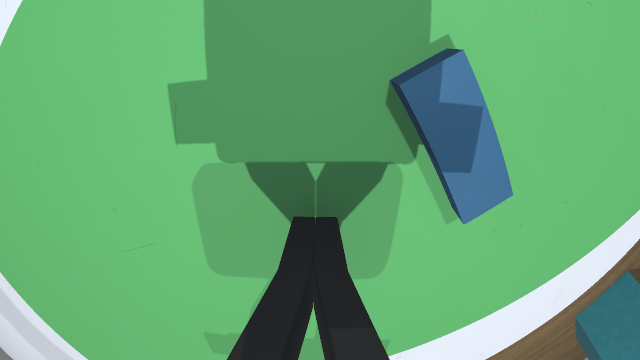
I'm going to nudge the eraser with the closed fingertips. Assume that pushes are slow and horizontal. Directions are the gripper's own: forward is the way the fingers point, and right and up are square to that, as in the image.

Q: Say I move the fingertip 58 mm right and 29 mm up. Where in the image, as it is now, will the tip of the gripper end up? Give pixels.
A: (481, 167)

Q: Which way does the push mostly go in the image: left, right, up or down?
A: right

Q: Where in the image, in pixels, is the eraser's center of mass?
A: (460, 140)

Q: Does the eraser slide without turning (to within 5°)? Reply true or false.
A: false

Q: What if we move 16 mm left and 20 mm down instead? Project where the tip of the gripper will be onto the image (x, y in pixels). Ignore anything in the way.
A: (276, 274)
